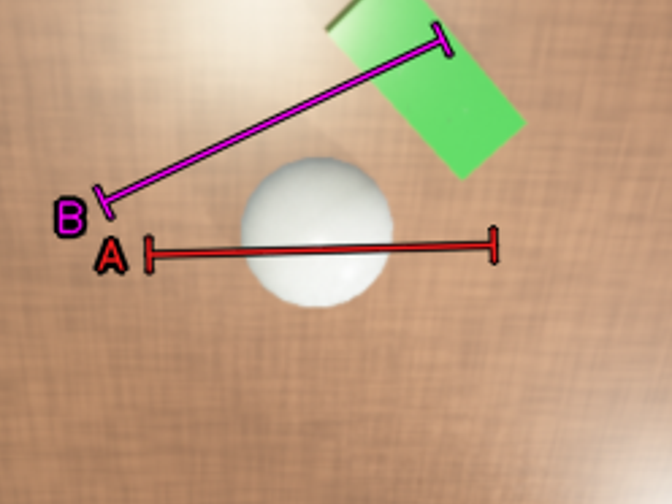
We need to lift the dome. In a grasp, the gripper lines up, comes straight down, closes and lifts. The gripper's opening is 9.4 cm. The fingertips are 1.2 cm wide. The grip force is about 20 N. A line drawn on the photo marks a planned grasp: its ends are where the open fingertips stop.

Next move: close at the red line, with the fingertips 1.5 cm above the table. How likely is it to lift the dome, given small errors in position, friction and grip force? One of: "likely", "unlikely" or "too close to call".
unlikely
